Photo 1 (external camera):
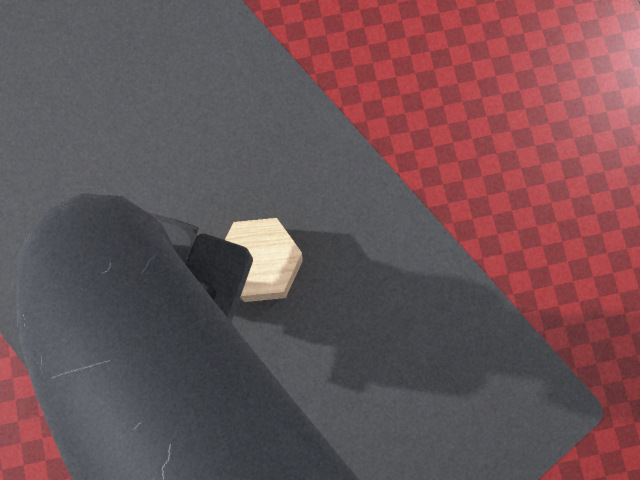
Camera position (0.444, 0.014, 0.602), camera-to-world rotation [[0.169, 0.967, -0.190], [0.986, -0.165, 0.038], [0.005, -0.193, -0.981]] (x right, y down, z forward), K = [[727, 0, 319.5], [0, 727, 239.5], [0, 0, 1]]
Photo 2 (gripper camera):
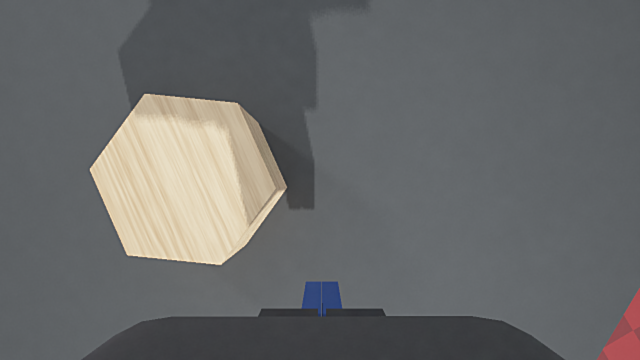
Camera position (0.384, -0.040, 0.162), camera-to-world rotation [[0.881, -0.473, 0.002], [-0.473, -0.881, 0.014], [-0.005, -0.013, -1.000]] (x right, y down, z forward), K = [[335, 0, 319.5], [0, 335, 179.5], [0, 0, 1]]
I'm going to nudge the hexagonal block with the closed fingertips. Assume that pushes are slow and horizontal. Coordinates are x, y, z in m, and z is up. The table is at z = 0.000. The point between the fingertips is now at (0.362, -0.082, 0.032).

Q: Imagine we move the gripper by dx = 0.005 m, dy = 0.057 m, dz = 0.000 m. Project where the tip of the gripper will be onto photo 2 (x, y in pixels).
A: (263, 171)

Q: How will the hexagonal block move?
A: It slides, and turns counterclockwise by about 25° (seen from above).
